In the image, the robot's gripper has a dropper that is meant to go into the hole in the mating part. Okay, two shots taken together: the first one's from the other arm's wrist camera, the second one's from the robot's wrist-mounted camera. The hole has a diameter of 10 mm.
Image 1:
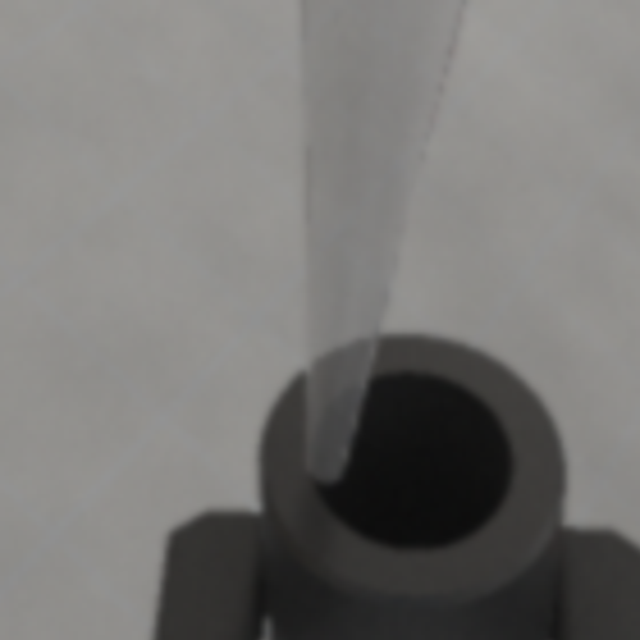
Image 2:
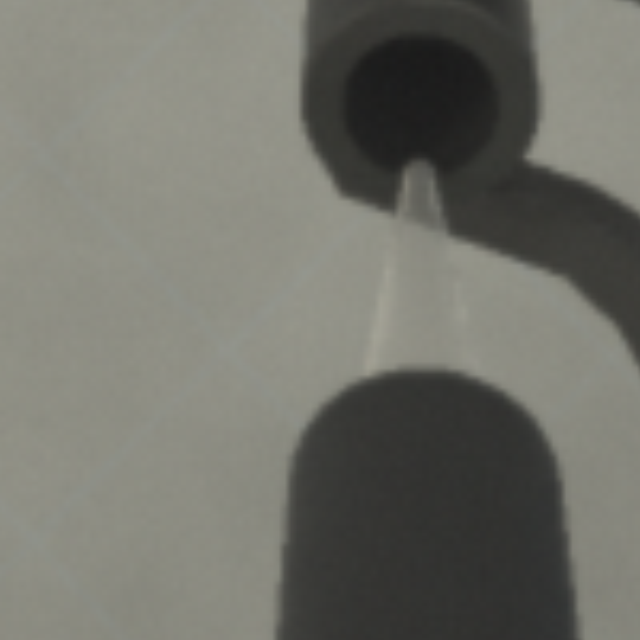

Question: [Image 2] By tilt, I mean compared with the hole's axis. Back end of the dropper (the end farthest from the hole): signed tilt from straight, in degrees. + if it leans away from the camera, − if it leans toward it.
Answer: -5°
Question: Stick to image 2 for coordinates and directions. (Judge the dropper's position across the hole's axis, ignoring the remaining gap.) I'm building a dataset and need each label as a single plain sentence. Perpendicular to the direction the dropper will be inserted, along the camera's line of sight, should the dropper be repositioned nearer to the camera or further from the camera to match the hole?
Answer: It should be repositioned nearer to the camera.
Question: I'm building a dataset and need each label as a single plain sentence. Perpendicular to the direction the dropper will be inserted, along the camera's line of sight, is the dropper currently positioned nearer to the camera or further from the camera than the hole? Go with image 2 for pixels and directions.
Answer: It is positioned further from the camera.
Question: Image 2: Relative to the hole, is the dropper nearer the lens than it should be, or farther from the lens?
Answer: Farther
